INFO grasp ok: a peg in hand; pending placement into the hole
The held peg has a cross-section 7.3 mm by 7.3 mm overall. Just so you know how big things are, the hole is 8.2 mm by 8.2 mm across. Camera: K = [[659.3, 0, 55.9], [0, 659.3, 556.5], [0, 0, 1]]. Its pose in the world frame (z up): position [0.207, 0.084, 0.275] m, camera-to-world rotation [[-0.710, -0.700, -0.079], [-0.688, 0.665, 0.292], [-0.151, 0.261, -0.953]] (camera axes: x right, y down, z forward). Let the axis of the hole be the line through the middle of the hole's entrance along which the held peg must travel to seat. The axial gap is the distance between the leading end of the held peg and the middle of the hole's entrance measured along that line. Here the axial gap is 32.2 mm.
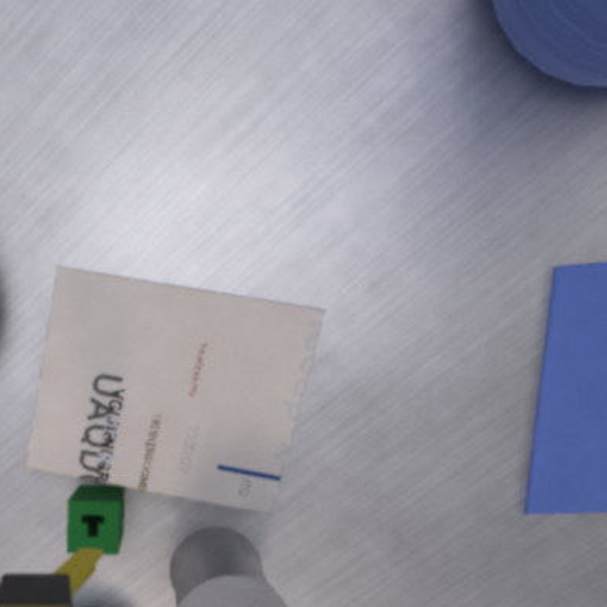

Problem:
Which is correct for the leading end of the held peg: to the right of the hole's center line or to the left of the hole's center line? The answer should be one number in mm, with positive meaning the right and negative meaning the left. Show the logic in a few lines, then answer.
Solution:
Tip at [91, 559], hole at [92, 526]
Gap along the axis ≈ 32.2 mm
Pushed straight in, it lands at [100, 536]
Its miss has a component of 7.8 px to the right
Scale that way ≈ 2.69 px/mm
Offset = 7.8 / 2.69 = 2.9 mm
Answer: 2.9
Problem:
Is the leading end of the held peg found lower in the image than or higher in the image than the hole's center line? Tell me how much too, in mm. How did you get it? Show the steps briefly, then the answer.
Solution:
Tip at [91, 559], hole at [92, 526]
Gap along the axis ≈ 32.2 mm
Pushed straight in, it lands at [100, 536]
Its miss has a component of 9.9 px toward the bottom of the picture
Scale that way ≈ 2.62 px/mm
Offset = 9.9 / 2.62 = 3.8 mm
Answer: lower, 3.8 mm
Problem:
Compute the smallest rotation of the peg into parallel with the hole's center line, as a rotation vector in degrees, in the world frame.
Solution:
[5, -6, 0]
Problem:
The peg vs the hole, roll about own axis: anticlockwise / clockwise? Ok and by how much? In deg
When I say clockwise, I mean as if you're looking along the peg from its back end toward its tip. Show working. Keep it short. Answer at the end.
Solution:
Across its tip, its midline runs from [80, 558] to [102, 560]
Matched to the hole, that would run from [80, 558] to [102, 560]
So it's rolled about 0°
Answer: 0°
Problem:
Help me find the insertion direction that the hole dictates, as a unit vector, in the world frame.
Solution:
[0.00, 0.00, -1.00]
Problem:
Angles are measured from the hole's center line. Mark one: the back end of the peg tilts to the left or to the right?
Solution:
left
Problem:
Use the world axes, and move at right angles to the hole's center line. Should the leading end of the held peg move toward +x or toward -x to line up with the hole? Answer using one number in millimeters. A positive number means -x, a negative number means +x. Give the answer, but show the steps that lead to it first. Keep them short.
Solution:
Move to the right ≈ -2.9 mm, along [-0.72, -0.70, 0.00]
Move toward the bottom of the picture ≈ -3.8 mm, along [-0.70, 0.72, 0.00]
x: -2.9 × -0.72 + -3.8 × -0.7 = 4.7 mm
Answer: -4.7
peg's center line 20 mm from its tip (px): [75, 575]
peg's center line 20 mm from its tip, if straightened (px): [85, 577]
